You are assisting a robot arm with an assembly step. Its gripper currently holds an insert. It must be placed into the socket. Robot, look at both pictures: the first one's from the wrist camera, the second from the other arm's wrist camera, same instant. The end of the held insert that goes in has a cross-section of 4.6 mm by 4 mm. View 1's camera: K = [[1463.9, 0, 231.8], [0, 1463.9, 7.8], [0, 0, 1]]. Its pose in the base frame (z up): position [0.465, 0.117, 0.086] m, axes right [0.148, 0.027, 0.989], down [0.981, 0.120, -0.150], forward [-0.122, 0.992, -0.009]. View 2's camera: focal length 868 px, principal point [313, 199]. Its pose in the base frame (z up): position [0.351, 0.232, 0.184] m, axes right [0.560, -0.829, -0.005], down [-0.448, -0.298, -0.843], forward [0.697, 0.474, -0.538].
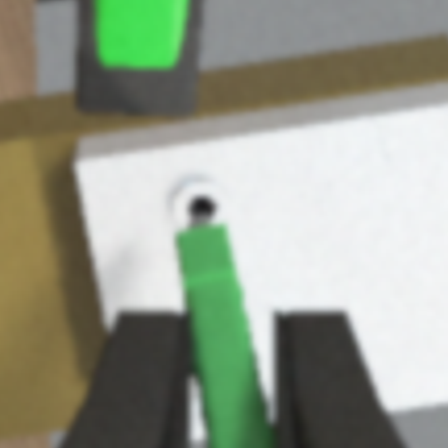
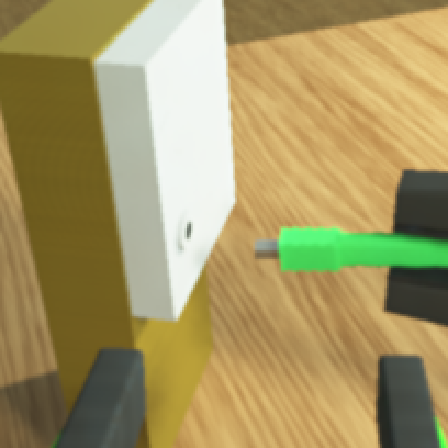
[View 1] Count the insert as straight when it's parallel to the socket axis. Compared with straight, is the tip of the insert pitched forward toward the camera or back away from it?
The tip is pitched forward toward the camera.
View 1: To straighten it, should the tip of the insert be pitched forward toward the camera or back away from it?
The tip should be pitched back away from the camera.
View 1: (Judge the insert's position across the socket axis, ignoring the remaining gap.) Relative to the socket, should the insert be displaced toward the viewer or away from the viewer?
Away from the viewer
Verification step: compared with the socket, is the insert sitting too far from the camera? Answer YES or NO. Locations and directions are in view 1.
NO
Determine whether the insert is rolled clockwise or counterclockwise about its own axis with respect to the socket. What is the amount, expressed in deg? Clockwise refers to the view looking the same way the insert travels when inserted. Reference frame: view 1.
Can't tell exactly from this view: probably between 26° clockwise and 9° counterclockwise. A closer look or another angle would help.
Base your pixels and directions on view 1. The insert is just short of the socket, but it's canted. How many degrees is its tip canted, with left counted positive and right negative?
+4°
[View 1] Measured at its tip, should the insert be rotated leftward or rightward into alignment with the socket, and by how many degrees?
Rightward, 4°
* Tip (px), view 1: [200, 227]
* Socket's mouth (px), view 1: [202, 208]
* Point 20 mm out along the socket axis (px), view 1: [204, 266]
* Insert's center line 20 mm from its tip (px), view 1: [214, 302]
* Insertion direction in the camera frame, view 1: [-0.03, -0.28, 0.96]
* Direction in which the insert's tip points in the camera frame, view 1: [-0.11, -0.35, 0.93]
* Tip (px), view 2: [256, 249]
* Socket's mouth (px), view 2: [188, 230]
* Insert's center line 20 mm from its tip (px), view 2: [348, 249]
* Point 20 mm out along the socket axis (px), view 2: [276, 239]
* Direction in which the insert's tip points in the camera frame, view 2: [-0.99, 0.01, 0.12]
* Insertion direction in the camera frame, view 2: [-0.98, -0.10, 0.16]
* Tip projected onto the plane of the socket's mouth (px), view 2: [182, 241]
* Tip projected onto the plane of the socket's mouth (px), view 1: [198, 181]
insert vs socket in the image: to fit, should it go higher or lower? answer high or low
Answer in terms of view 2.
high
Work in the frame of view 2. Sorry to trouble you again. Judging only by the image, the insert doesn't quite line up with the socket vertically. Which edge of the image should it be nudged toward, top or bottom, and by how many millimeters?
Top, 2.6 mm
